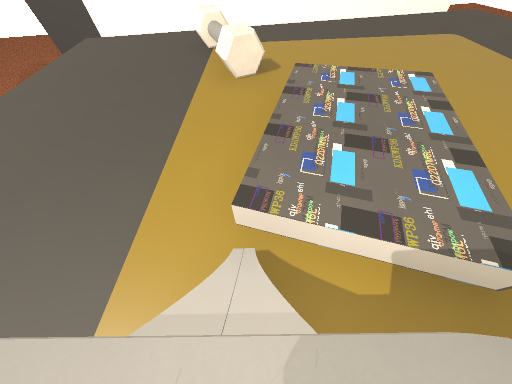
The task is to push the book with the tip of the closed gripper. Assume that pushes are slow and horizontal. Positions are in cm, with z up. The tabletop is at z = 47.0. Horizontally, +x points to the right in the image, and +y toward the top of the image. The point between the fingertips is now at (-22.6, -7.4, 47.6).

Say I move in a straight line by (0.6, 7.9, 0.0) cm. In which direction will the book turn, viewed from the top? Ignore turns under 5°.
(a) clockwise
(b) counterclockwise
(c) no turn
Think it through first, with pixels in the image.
The push goes from (244, 256) to (256, 159).
In the image, it goes mostly up.
The center of mass is at (356, 131). Projected to the push's height, it's at (353, 136).
The push's line passes left of the center of mass.
Pushing up, left of the center of mass, turns it clockwise.
Answer: a

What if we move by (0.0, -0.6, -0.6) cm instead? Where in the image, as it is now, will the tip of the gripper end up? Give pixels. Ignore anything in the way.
(244, 271)
